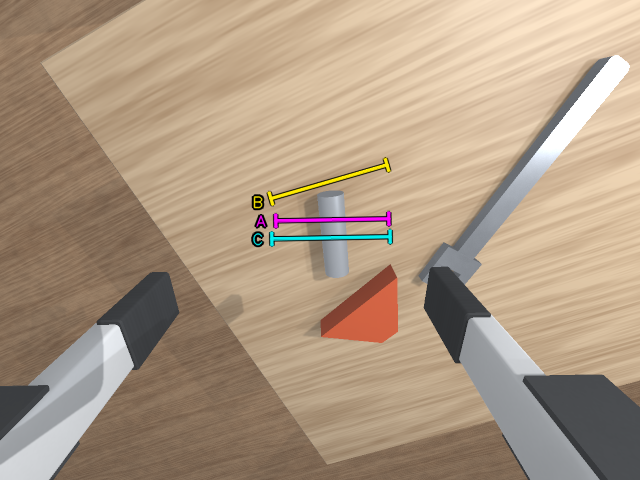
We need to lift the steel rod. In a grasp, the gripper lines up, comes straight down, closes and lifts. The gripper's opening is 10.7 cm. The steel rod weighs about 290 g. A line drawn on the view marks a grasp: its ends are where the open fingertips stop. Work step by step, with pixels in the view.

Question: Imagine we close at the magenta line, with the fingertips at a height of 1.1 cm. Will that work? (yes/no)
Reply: Open fingertips: (275, 220) and (388, 218)
Way in: clear.
The fingers overlap it by 1.3 cm from their tips.
Width at the pads: 2.5 cm
Once gripped, the pads press on it head-on.
Weight: about 290 g
Center of mass: (334, 235), 1.5 cm horizontally from the middle of where it's gripped
The pads can hold that.
Answer: yes
